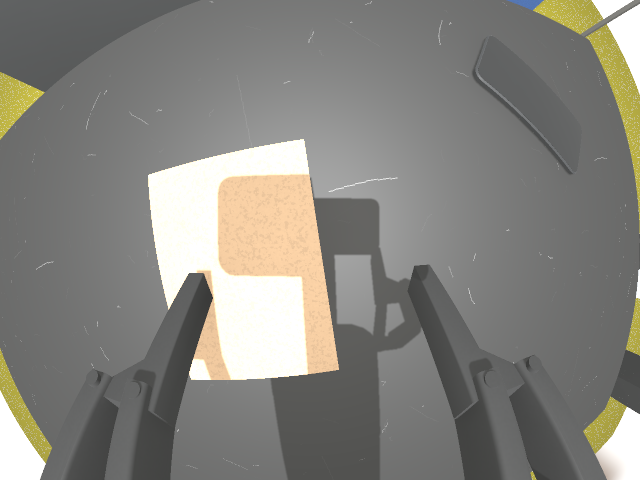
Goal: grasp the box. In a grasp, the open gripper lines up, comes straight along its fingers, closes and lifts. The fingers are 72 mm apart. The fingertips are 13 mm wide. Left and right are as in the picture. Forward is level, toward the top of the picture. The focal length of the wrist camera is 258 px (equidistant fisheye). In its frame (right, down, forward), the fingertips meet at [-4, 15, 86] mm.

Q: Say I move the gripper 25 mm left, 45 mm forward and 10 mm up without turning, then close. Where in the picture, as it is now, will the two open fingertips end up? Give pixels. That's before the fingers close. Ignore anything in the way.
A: [137, 159] and [344, 138]

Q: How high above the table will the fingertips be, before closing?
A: 98 mm

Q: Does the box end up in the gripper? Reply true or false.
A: false
